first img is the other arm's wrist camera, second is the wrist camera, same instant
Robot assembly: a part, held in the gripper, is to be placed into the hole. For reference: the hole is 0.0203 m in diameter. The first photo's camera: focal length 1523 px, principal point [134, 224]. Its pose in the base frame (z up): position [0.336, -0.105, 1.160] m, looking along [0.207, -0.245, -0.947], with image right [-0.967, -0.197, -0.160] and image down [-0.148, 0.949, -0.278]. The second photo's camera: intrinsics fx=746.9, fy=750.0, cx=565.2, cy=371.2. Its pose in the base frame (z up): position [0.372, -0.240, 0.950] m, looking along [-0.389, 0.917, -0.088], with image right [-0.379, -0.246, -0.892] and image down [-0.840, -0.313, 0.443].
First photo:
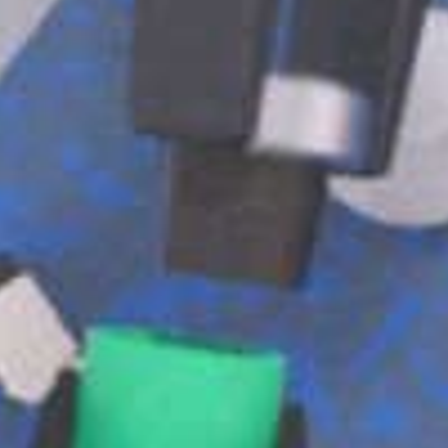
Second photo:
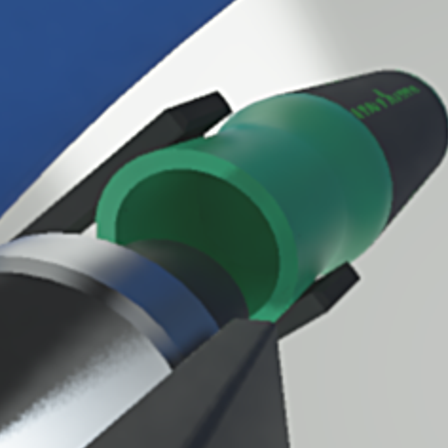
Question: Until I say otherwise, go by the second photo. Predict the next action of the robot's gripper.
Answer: Shift the part 5.1 mm up in the image. Then push it straight in.
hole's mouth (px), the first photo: [187, 342]
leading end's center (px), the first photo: [232, 280]
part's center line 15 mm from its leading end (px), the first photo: [250, 158]
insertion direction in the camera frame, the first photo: [-0.15, 0.99, 0.00]
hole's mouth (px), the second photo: [198, 251]
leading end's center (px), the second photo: [173, 313]
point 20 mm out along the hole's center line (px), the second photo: [111, 304]
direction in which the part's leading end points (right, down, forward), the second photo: [-0.01, -0.42, 0.91]
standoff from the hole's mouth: 8.6 mm
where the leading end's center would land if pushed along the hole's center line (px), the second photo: [204, 290]
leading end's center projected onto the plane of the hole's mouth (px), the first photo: [221, 350]
